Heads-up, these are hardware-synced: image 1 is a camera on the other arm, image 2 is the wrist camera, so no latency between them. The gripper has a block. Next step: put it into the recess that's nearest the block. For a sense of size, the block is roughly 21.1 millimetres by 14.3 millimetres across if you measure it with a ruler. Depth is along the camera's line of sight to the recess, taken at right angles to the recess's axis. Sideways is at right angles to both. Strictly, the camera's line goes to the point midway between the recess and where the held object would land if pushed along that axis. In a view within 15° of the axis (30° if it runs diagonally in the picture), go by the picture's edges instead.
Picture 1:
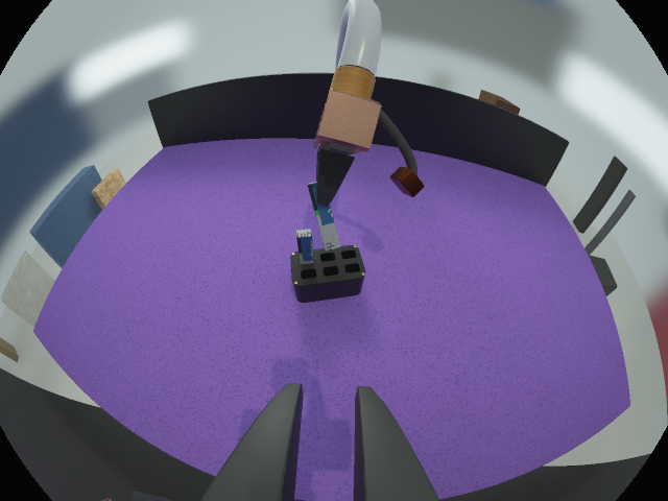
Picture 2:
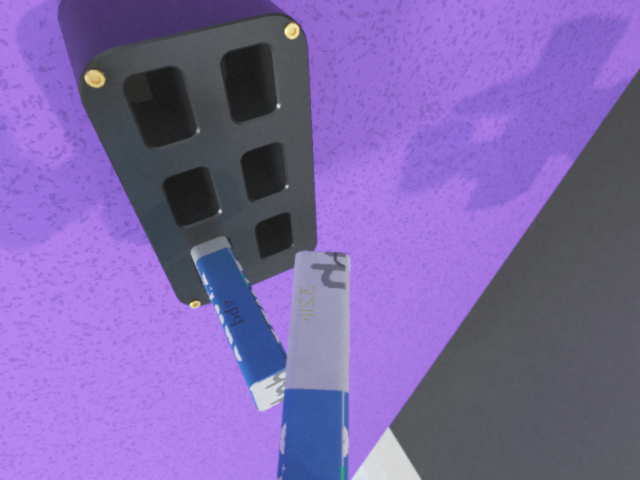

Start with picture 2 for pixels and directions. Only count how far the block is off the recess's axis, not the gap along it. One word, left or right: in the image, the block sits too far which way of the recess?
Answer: left

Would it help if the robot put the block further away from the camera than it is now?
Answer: Yes

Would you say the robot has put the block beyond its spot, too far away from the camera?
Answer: No

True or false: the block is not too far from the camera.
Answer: True

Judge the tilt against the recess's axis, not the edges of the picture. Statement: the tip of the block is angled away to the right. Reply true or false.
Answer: true

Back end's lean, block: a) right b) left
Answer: b
